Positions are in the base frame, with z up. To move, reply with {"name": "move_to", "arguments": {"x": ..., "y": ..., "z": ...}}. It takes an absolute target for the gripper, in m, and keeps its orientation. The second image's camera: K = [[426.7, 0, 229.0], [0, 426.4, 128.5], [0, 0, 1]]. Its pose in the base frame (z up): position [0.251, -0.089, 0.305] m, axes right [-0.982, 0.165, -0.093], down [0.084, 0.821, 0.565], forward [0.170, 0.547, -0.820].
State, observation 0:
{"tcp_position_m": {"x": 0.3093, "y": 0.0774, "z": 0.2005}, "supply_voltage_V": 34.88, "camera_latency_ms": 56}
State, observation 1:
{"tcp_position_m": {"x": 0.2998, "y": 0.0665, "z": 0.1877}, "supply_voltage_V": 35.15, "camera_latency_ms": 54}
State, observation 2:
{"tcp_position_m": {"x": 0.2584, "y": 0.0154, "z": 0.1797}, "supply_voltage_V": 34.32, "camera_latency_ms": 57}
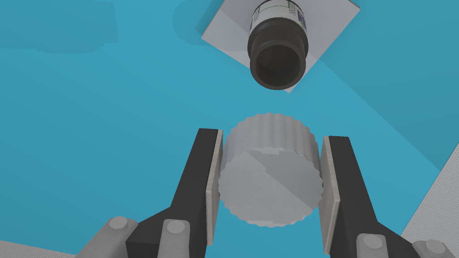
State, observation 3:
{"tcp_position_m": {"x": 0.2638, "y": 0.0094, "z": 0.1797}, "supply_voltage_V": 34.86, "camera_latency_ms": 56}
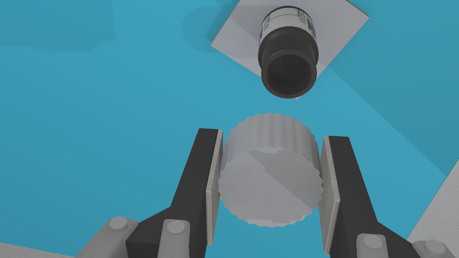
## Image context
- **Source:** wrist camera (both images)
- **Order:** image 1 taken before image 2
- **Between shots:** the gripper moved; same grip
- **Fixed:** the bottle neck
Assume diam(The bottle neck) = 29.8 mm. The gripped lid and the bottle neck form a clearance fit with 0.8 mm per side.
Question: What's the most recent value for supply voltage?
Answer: 34.86 V
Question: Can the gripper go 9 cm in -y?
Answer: {"name": "move_to", "arguments": {"x": 0.2638, "y": -0.0806, "z": 0.1797}}
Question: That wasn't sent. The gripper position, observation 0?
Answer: {"x": 0.3093, "y": 0.0774, "z": 0.2005}
